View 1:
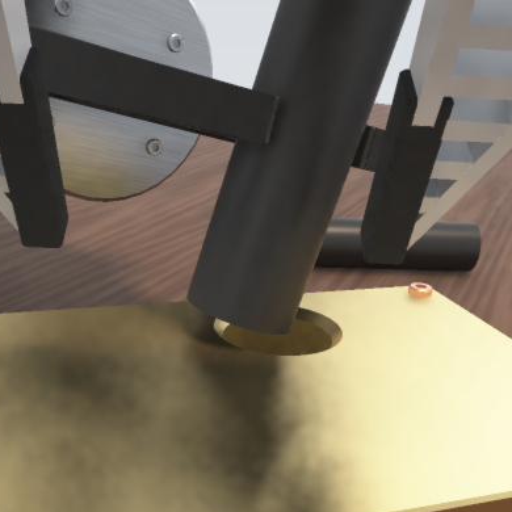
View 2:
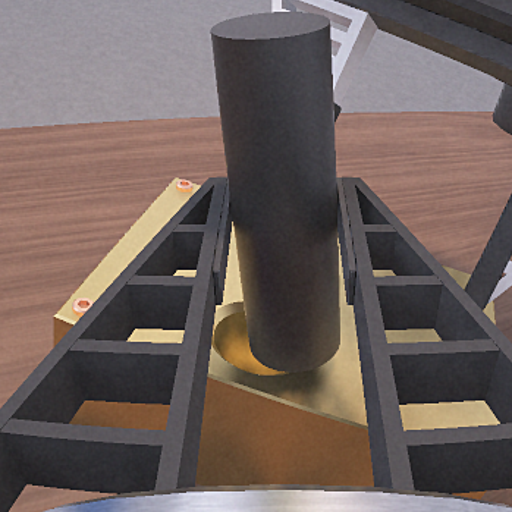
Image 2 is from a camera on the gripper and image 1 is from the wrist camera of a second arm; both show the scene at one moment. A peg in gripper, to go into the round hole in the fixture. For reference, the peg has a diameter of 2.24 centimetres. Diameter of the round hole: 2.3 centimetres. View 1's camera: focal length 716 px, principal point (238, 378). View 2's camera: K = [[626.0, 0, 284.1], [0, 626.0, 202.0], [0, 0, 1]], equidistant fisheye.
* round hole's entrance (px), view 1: (278, 327)
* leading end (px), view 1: (238, 312)
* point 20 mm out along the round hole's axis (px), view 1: (286, 234)
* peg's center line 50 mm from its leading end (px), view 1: (324, 61)
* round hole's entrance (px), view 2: (260, 336)
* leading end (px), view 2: (294, 340)
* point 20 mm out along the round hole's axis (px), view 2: (278, 274)
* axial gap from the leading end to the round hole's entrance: 0.35 cm
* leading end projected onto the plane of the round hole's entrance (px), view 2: (291, 350)
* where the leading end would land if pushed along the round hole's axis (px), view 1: (237, 328)
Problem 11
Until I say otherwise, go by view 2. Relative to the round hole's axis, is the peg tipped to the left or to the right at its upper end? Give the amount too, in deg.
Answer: left, 17°
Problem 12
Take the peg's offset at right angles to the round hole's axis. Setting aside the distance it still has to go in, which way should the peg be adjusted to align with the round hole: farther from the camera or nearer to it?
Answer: Farther
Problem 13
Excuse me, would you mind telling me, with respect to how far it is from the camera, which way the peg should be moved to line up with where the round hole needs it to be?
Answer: Farther from the camera
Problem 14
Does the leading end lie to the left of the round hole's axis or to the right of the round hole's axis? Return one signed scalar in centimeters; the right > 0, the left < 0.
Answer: +0.85
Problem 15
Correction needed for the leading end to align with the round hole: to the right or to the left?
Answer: left
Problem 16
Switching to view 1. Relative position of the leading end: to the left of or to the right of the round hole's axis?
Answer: left
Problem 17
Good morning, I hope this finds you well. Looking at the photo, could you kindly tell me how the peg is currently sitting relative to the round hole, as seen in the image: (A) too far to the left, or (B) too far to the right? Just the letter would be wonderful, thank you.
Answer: A
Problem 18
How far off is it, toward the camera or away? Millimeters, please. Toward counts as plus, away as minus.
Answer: +2.0 mm
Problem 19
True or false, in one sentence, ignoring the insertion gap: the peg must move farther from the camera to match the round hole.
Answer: True, it must move farther from the camera.
